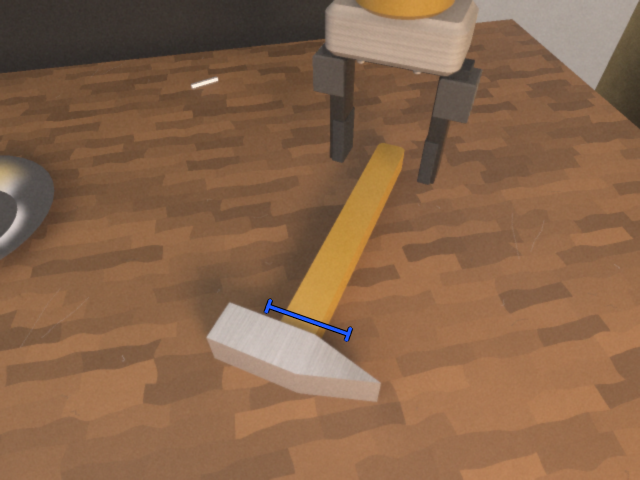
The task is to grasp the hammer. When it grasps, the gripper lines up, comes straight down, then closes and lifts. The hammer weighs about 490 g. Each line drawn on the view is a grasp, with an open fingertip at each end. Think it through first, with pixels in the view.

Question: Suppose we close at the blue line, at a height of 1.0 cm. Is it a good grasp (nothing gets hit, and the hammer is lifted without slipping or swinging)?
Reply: Open fingertips: (268, 306) and (348, 334)
Way in: clear.
The fingers overlap it by 1.0 cm from their tips.
Width at the pads: 2.3 cm
Once gripped, the pads press on it head-on.
Weight: about 490 g
Center of mass: (291, 336), 1.7 cm horizontally from the middle of where it's gripped
The pads can hold that.
Answer: Yes.
